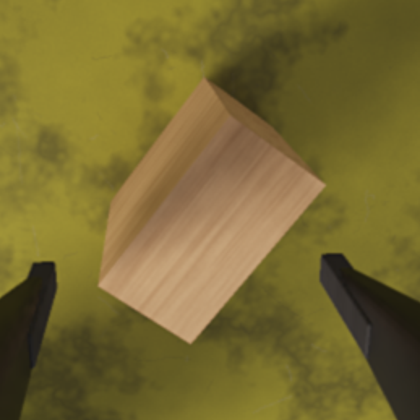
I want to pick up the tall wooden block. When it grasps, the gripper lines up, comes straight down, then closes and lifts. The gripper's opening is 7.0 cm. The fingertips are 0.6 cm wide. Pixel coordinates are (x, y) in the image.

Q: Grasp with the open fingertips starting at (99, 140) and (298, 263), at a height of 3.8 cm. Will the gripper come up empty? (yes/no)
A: no
